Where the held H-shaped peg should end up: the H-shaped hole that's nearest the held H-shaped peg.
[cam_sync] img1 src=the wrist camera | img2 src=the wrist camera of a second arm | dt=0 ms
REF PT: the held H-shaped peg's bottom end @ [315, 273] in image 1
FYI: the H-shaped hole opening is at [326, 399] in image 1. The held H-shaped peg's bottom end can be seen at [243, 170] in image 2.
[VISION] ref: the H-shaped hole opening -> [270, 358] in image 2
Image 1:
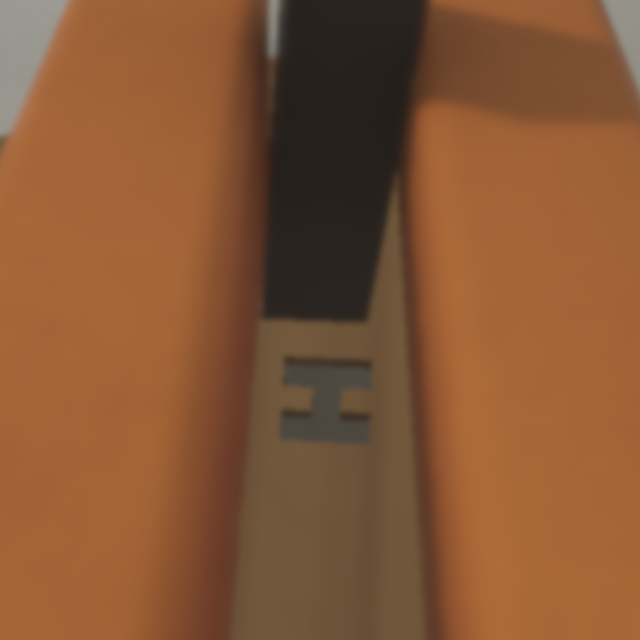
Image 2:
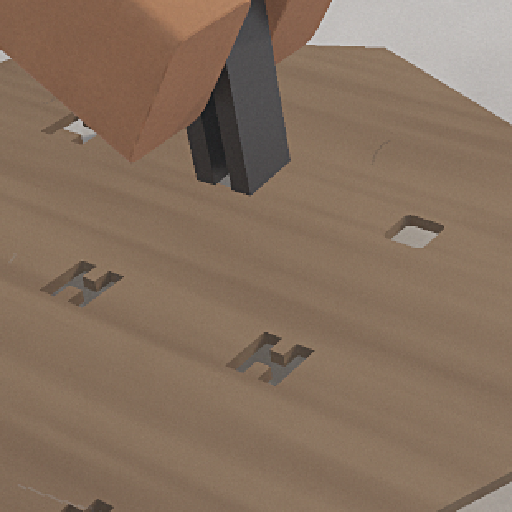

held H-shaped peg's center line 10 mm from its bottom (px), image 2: [231, 100]
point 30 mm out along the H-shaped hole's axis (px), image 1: [327, 253]
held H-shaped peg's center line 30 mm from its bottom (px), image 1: [340, 63]
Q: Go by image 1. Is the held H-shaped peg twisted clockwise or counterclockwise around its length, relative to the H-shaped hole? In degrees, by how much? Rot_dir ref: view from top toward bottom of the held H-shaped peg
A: counterclockwise, 1.8 degrees
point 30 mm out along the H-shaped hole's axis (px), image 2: [244, 164]
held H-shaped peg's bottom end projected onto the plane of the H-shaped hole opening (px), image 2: [268, 352]
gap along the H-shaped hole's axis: 28.4 mm
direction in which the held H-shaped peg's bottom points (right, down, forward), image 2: [0.10, 0.82, 0.57]
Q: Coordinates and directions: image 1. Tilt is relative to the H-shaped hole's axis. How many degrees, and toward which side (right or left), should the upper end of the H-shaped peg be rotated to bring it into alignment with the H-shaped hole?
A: 3.4° to the left
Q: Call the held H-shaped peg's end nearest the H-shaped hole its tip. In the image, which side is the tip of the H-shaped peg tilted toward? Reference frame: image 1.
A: Left
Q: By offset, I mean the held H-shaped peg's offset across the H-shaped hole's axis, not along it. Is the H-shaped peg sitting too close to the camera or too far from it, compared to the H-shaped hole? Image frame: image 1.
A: Too close
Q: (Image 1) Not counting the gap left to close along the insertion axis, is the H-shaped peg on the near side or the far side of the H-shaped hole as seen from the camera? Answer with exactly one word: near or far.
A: near
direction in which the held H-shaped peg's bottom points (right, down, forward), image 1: [-0.05, 0.56, 0.83]
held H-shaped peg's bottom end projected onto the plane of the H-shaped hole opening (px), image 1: [316, 409]
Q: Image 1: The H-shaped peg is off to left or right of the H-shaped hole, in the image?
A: Left
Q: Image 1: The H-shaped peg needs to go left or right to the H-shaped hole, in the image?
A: Right
